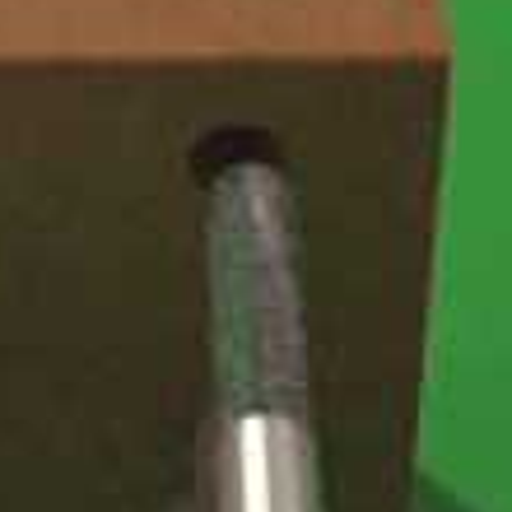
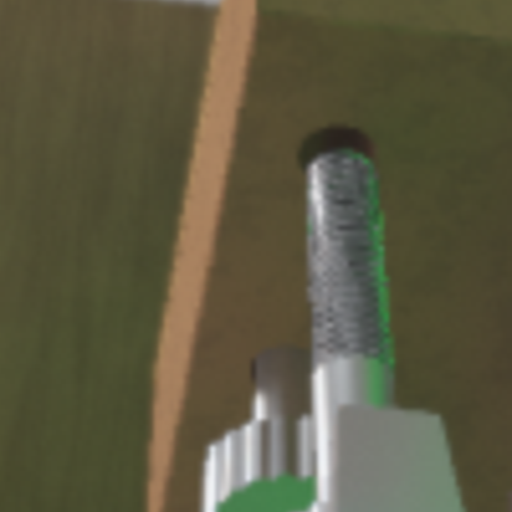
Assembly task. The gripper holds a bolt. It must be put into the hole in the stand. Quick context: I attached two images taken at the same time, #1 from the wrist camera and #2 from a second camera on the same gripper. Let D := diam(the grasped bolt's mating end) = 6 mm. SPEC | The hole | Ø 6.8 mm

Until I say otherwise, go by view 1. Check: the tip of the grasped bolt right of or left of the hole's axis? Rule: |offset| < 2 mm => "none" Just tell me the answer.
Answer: none
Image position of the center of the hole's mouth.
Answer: (237, 161)
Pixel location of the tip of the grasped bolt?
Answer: (251, 194)
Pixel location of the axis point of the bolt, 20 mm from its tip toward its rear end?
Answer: (264, 430)
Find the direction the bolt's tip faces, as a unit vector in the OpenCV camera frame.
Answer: [0.00, -0.53, 0.85]
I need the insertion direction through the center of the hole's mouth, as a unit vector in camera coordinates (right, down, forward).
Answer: [0.00, -0.53, 0.85]
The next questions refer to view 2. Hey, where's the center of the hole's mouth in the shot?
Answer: (337, 155)
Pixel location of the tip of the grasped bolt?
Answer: (341, 174)
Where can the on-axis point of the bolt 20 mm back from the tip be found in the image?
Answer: (352, 365)
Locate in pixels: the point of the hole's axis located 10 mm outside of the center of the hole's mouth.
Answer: (342, 241)
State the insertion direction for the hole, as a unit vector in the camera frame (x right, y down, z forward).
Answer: [0.00, -0.53, 0.85]
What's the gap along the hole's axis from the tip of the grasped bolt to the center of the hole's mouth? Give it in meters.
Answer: 0.0032 m
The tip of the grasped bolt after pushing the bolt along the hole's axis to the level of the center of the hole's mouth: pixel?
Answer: (339, 148)
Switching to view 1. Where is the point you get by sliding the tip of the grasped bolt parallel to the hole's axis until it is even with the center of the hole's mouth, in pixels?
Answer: (249, 162)
